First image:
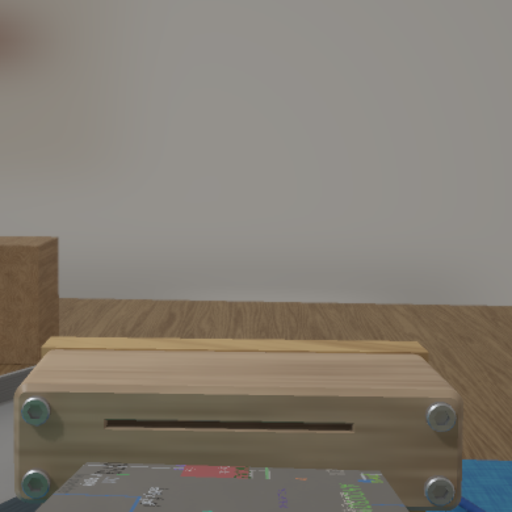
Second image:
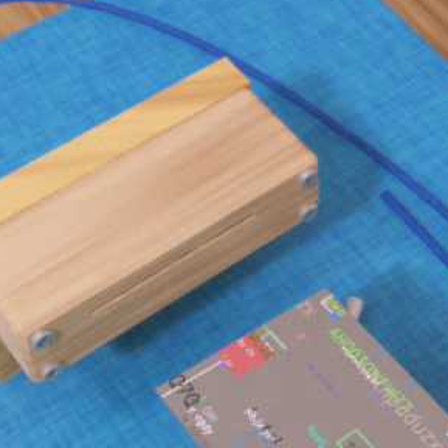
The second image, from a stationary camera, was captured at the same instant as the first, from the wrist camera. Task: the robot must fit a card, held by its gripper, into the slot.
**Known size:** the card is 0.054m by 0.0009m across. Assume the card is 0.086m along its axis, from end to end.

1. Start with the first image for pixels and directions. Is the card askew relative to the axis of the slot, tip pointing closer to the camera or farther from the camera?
farther
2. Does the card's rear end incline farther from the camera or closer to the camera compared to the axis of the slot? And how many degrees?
10° closer
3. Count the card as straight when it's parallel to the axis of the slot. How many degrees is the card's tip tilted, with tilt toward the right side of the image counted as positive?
2°
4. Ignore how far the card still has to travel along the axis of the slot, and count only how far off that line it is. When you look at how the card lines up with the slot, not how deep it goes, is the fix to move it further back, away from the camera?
Yes
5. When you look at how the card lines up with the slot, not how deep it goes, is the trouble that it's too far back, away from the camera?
No
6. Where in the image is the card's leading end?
[231, 468]
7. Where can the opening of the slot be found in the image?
[228, 426]
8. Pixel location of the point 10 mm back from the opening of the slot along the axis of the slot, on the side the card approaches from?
[229, 440]
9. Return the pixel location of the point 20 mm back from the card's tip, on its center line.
[227, 491]
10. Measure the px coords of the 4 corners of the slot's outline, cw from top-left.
[109, 420], [349, 424], [349, 431], [109, 427]
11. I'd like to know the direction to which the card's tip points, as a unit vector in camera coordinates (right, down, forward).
[0.08, 0.11, 0.99]
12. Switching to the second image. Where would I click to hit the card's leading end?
[242, 337]
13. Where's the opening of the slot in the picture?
[175, 262]
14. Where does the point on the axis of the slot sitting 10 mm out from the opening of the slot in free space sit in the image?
[195, 285]
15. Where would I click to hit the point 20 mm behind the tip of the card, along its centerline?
[283, 384]
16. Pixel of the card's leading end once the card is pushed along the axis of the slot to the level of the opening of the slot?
[174, 257]
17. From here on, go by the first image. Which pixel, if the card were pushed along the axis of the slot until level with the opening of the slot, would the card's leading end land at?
[228, 416]
